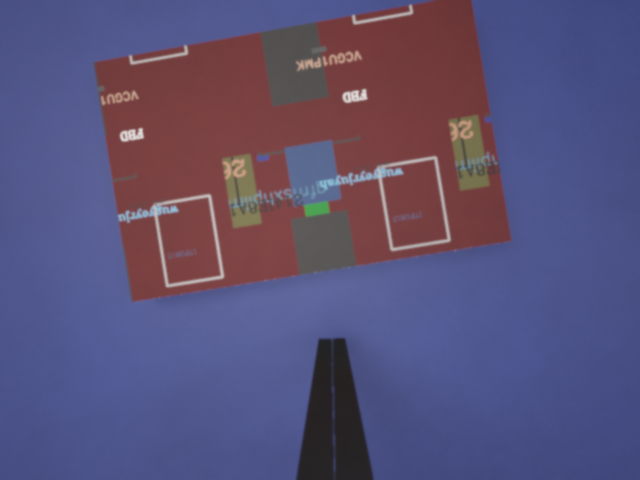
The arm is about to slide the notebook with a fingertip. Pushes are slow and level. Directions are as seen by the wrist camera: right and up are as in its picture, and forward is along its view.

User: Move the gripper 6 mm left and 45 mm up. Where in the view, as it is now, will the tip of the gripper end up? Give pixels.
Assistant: (313, 220)

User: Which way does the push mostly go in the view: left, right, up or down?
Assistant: up

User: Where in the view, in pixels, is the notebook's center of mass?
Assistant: (300, 154)

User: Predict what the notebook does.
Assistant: It slides along with almost no turn.

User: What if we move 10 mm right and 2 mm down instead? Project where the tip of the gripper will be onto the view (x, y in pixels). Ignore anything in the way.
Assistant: (360, 354)
